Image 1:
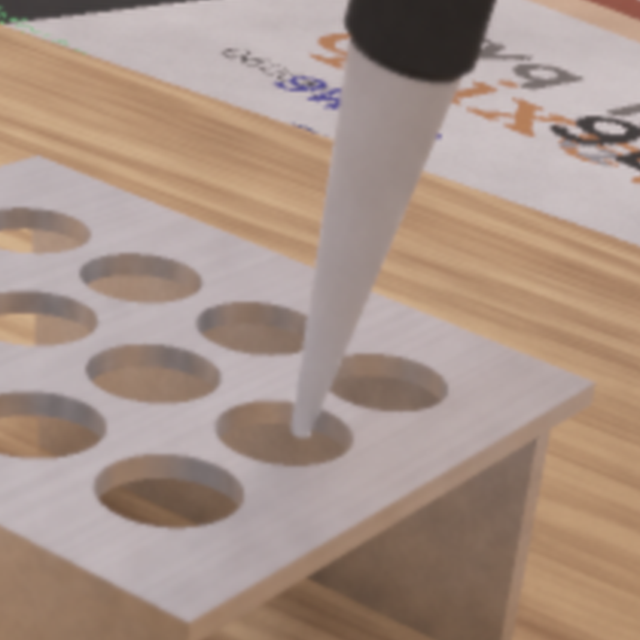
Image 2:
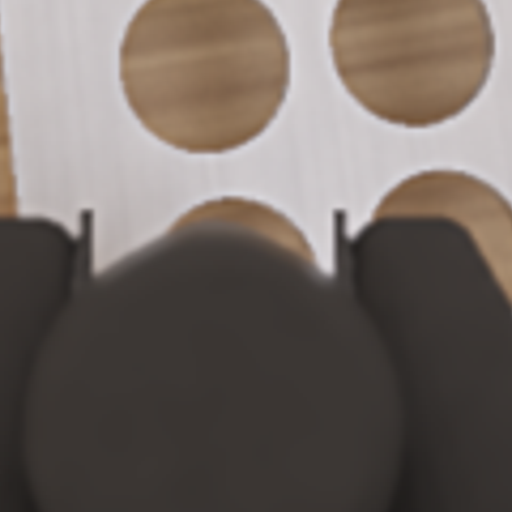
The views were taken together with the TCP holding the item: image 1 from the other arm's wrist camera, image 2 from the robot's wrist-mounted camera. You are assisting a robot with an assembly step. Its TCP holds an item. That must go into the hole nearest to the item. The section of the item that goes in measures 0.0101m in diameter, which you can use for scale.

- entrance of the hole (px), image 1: (284, 432)
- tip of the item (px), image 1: (300, 431)
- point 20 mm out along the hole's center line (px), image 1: (298, 236)
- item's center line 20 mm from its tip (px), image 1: (351, 250)
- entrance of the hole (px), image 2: (234, 289)
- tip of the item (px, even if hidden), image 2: (213, 294)
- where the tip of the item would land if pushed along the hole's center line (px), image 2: (211, 294)
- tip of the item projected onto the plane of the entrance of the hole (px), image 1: (300, 438)
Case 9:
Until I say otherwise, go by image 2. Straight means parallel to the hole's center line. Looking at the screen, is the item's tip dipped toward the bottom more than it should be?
No
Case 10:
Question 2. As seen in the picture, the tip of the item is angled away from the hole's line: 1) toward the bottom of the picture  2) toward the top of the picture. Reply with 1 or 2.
2
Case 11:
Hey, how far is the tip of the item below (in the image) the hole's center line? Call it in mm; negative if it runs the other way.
+0.4
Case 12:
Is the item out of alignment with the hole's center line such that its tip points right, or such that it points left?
right
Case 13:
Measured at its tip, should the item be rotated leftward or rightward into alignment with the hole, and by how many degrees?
Leftward, 11°
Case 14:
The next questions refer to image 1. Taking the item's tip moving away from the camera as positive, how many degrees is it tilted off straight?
6°
